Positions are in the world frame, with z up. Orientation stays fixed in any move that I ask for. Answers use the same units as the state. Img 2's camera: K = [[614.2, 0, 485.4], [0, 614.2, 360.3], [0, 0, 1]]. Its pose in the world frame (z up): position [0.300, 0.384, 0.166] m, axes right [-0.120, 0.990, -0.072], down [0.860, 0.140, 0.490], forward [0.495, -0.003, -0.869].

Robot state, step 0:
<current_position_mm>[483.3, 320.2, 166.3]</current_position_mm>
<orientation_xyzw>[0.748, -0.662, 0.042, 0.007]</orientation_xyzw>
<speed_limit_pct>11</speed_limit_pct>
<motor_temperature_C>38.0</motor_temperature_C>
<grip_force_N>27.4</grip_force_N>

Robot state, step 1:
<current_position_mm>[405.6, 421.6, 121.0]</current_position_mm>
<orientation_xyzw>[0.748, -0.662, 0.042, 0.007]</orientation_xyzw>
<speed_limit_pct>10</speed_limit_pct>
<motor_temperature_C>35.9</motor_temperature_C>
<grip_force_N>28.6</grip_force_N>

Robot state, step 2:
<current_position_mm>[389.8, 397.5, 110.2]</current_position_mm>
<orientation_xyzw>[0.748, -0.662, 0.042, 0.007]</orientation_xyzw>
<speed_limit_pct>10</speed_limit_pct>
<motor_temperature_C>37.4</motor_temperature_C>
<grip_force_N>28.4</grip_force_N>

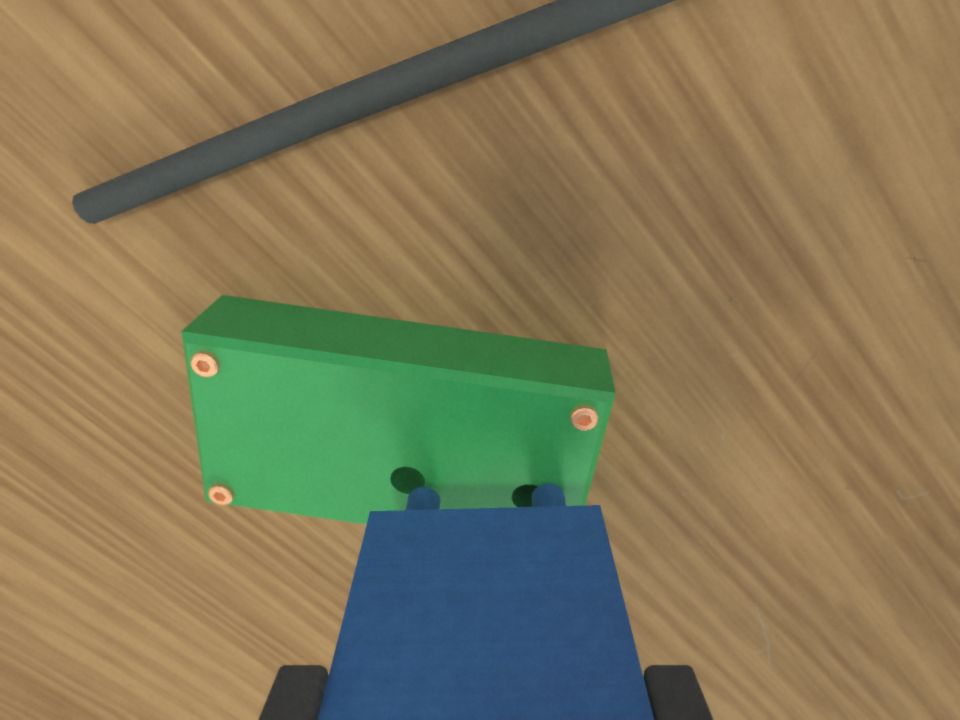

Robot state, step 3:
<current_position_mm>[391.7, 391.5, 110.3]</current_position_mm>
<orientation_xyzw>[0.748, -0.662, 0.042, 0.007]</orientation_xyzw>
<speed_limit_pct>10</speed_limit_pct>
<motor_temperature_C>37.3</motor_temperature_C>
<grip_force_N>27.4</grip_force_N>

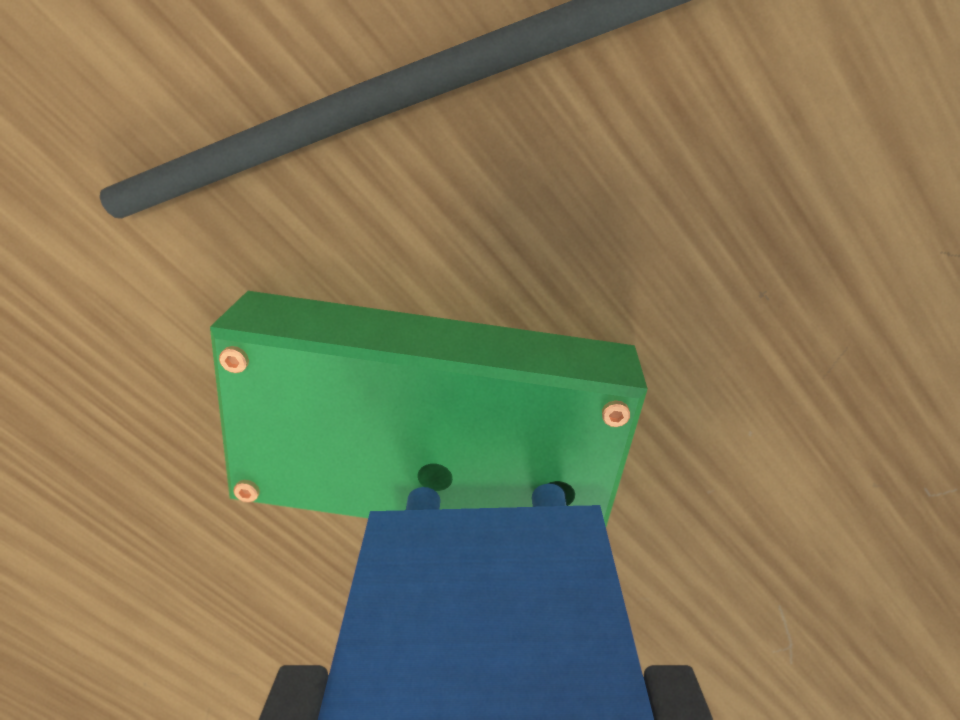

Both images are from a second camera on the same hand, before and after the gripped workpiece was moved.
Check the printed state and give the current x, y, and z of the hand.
[391.7, 391.5, 110.3]

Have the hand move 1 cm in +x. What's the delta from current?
[10.0, 0.0, 0.0]

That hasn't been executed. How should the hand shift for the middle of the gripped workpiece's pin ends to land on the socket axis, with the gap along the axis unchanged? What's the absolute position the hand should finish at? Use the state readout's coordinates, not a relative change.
[389.5, 393.4, 110.3]
